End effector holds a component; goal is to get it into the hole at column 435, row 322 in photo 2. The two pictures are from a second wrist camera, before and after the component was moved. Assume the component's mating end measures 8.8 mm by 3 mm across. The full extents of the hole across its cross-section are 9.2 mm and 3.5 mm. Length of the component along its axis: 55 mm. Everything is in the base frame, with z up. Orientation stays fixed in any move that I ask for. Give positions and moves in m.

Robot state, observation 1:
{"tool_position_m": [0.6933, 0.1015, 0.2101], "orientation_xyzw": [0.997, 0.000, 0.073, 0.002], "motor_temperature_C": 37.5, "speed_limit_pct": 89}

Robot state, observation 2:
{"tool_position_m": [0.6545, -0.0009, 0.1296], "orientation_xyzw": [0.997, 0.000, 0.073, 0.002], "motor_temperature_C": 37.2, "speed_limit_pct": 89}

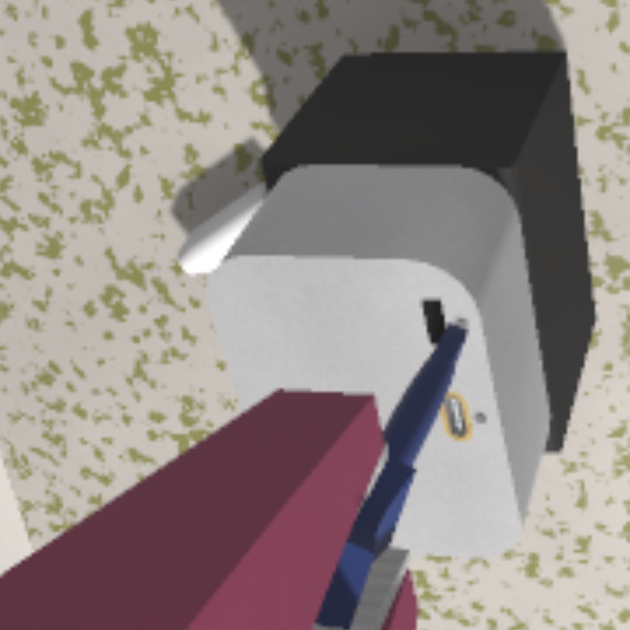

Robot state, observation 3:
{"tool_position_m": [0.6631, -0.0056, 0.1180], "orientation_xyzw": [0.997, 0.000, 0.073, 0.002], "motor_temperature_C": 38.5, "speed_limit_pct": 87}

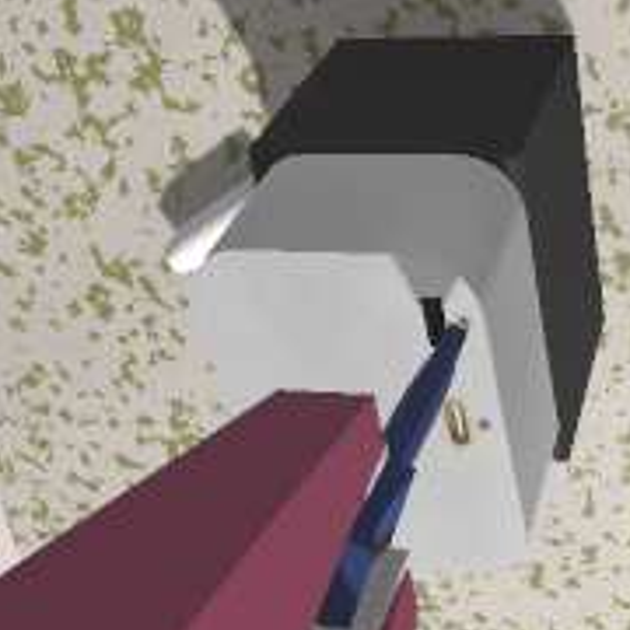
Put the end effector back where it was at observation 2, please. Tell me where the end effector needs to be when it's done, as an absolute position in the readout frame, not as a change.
[0.6545, -0.0009, 0.1296]
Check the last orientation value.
[0.997, 0.000, 0.073, 0.002]
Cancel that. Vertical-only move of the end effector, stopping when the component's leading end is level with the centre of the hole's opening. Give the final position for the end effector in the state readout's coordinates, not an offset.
[0.6631, -0.0056, 0.1128]
